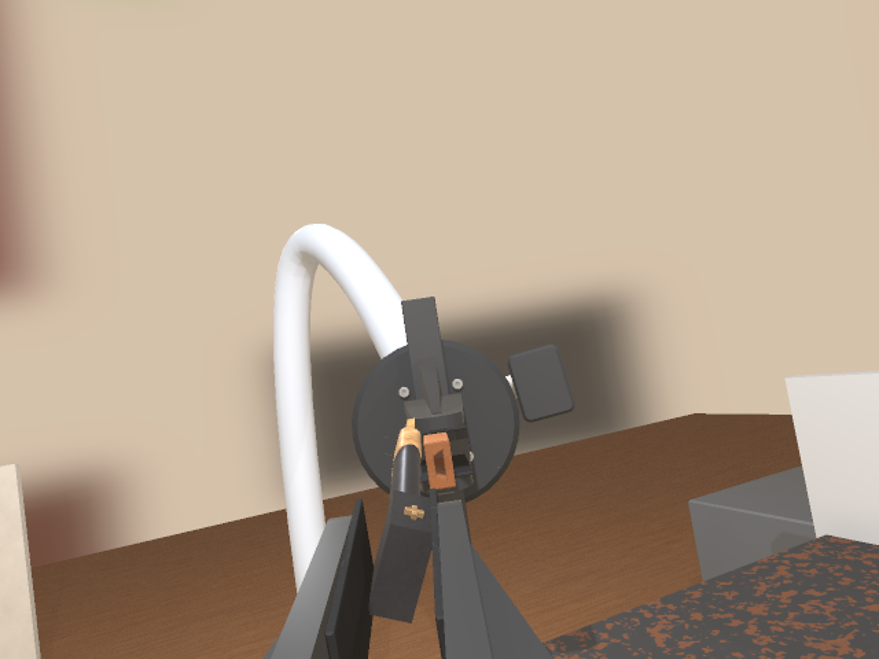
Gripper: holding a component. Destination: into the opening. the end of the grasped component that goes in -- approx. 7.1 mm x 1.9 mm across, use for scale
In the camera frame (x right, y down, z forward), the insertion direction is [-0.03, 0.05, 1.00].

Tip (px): (408, 428)
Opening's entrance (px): (439, 465)
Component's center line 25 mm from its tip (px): (406, 462)
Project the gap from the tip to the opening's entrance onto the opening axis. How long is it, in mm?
Hard to tell when looking along the axis: roughly 0 to 6 mm. A look from the side would settle it.
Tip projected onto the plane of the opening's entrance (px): (408, 428)
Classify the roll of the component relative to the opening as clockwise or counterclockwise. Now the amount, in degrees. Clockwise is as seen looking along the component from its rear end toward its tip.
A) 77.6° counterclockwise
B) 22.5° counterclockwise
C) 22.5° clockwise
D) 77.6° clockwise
C
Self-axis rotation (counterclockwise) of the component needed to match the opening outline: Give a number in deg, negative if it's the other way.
22.5
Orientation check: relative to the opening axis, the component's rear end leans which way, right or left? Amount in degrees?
Right, 0.3°
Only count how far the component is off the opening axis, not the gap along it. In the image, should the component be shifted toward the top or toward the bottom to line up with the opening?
Toward the bottom
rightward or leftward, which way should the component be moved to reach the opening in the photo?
rightward
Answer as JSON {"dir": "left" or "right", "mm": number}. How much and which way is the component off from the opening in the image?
{"dir": "left", "mm": 9}
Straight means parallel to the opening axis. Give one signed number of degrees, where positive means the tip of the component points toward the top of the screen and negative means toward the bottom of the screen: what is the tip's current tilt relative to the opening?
12.5
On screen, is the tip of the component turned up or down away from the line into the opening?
up
